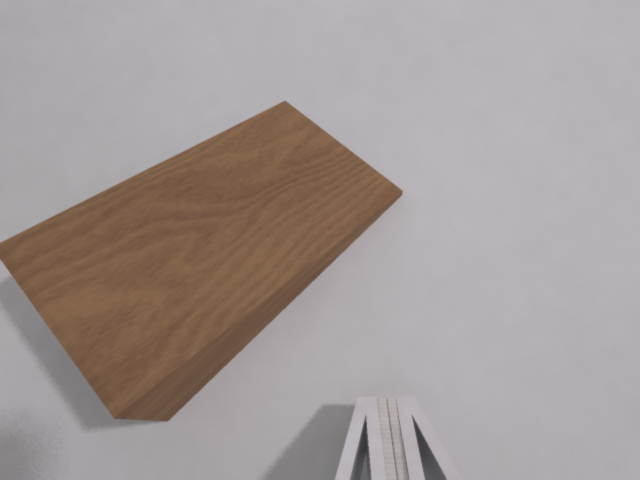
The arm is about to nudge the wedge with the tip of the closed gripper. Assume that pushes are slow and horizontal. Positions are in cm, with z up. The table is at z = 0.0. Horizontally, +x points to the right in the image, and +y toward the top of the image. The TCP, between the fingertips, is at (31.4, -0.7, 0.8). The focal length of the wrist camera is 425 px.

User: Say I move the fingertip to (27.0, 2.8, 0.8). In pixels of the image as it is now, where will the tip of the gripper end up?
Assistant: (228, 286)

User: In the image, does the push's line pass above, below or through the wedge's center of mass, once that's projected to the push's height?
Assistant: Through it

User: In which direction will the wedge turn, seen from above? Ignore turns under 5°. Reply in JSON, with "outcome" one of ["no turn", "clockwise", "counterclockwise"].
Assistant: {"outcome": "no turn"}

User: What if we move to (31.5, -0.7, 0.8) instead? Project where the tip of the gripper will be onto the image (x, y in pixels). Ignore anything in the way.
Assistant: (390, 415)

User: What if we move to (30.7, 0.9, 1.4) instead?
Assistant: (354, 348)

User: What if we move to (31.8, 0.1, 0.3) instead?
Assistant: (396, 382)
